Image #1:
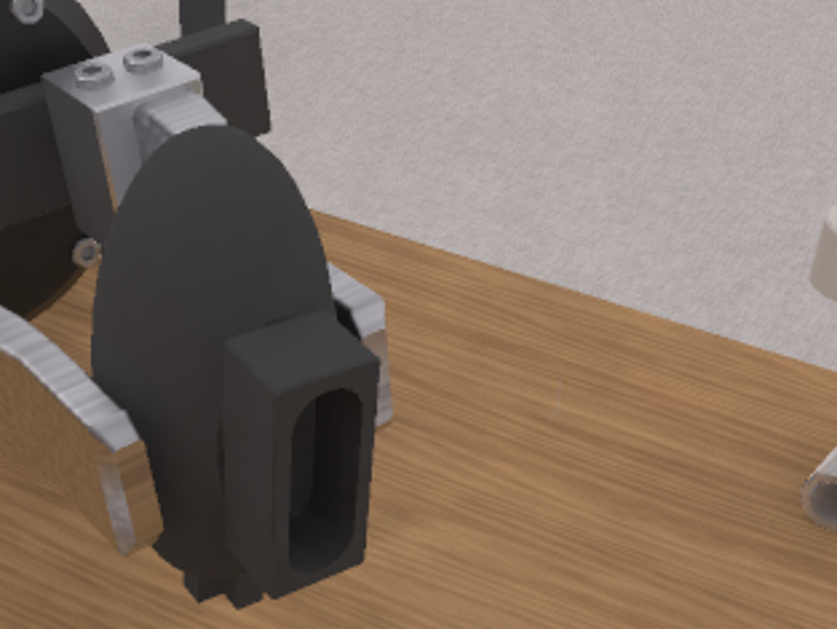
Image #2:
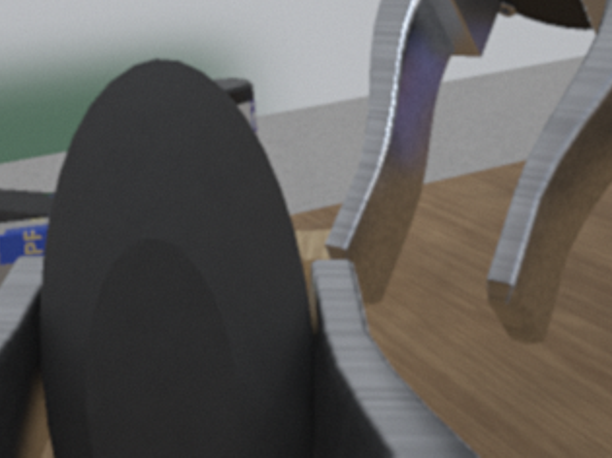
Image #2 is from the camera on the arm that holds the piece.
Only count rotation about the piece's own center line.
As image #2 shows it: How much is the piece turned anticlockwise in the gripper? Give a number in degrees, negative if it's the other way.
6

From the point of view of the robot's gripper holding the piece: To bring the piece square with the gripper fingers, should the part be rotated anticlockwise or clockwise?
Clockwise

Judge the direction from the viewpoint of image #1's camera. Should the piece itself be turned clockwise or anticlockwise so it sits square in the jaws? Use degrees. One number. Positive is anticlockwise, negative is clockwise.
6

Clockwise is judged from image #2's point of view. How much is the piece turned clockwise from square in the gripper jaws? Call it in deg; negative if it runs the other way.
-6
